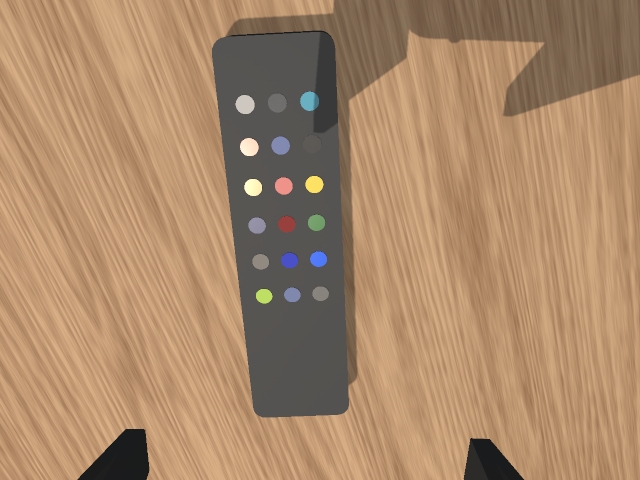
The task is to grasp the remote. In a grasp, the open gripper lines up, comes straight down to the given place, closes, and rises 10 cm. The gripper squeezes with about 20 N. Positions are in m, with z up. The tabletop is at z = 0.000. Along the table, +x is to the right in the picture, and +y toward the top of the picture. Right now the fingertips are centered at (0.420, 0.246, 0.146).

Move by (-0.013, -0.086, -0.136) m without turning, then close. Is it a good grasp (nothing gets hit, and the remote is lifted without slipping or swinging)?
Yes

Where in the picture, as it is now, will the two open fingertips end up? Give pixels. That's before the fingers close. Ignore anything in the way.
(223, 385) and (352, 389)

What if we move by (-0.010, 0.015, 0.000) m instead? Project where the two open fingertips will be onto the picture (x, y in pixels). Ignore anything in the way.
(83, 385) and (420, 394)

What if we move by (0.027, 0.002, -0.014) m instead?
(294, 394) and (581, 402)

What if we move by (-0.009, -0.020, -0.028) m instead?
(154, 433) and (397, 440)
